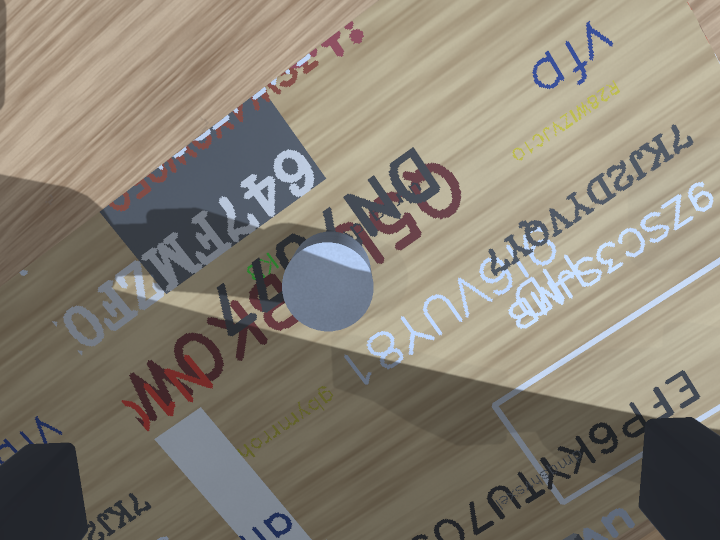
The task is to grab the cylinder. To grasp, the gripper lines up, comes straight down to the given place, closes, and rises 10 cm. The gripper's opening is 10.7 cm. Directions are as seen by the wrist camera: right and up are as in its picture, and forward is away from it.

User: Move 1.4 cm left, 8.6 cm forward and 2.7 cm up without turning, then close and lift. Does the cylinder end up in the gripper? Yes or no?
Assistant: Yes
